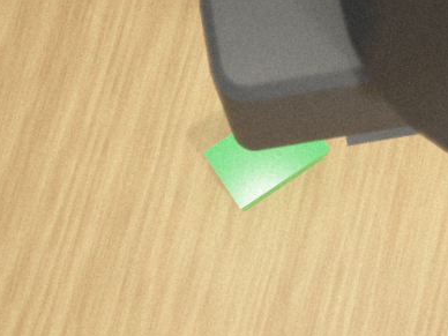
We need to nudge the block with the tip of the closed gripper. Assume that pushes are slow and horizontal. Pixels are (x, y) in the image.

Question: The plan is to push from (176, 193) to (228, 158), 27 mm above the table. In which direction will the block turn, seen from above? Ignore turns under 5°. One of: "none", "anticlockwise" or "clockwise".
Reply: clockwise
